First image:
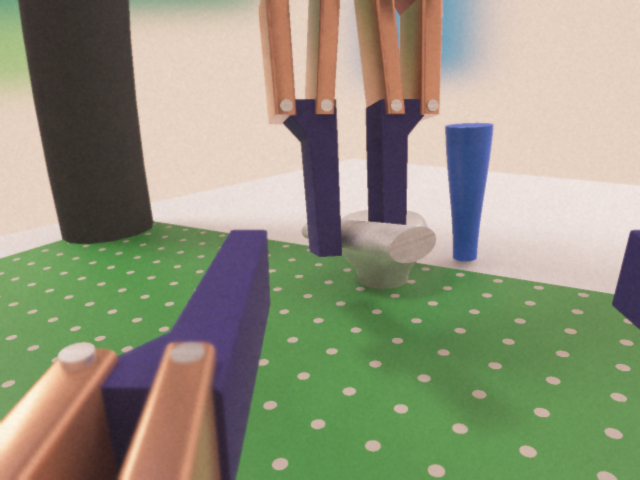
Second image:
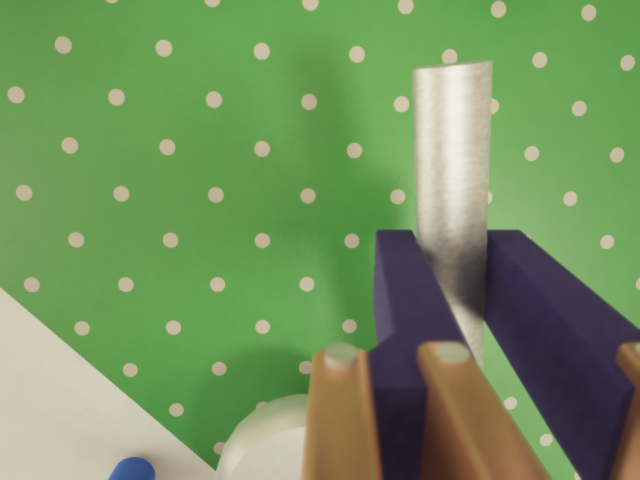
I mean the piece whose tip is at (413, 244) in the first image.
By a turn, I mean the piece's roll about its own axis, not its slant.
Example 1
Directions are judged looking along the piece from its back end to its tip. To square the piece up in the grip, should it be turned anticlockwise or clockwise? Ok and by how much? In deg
16 degrees anticlockwise
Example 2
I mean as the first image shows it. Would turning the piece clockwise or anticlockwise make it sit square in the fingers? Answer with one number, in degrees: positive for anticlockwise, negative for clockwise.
-16
